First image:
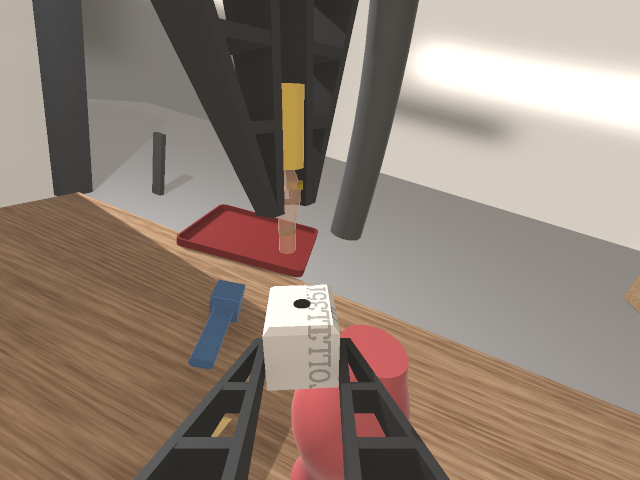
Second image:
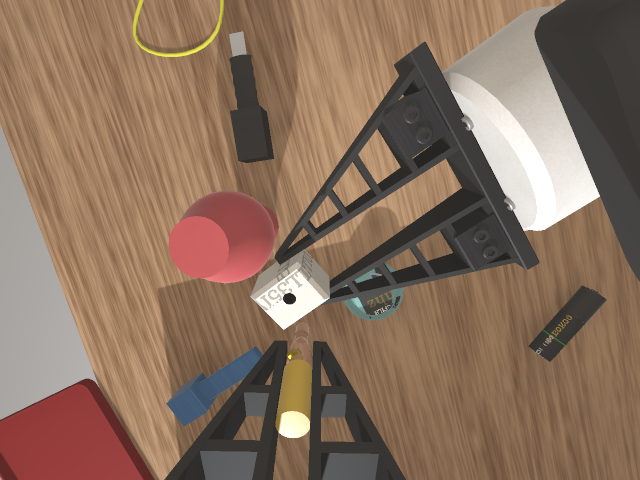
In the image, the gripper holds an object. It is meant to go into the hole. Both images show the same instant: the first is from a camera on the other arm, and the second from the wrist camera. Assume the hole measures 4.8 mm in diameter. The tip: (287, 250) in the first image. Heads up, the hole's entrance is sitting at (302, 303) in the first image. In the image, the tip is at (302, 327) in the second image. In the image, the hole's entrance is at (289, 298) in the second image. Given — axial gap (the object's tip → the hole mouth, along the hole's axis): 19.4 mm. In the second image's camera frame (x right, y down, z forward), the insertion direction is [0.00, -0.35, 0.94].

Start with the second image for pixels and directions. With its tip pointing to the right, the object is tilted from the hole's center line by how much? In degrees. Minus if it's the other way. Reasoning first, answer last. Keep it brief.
Tip at (302, 327)
30 mm back along its center line: (295, 396)
If it were straight, that would be at (295, 400)
The difference has a component of 0.8 px to the left
At about 4.06 px/mm, that's 0.8 / 4.06 = 0.2 mm
Its back end leans asin(0.2 / 30) = 0° that way
So: 0

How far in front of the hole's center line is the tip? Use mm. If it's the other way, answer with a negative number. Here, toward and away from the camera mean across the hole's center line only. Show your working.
The second image: tip at (302, 327), hole at (289, 298)
The first image: tip at (287, 250), hole at (302, 303)
Let g be the gap along the axis, d the offset away from the second image's camera, and s the offset to the right in the second image
s ≈ 6.0 mm
In the second image it looks 8.5 mm out along the axis: 0.52 g + 0.85 d - 0.04 s = 8.5
In the first image it looks 13.3 mm out along the axis: 0.84 g + 0.4 d - 0.37 s = 13.3
Solving: g = 19.2 mm, d = -1.4 mm
So: 1.4

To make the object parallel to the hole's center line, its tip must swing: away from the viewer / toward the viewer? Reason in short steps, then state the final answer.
If it were straight, the object would be seen about 36° from end-on
It's seen about 34° from end-on
Its back end leans 36 - 34 = 2° toward the viewer, so its tip points away from the viewer
So: Toward
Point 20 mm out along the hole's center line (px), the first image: (300, 239)
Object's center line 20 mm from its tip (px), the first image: (286, 171)
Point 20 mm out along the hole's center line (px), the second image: (283, 330)
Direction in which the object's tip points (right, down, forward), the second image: [0.01, -0.32, 0.95]
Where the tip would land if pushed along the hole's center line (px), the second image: (305, 297)
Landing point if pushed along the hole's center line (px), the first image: (290, 314)

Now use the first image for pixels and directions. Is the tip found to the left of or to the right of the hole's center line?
Left

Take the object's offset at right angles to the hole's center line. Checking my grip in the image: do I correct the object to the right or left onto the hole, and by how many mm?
Right, 3.4 mm
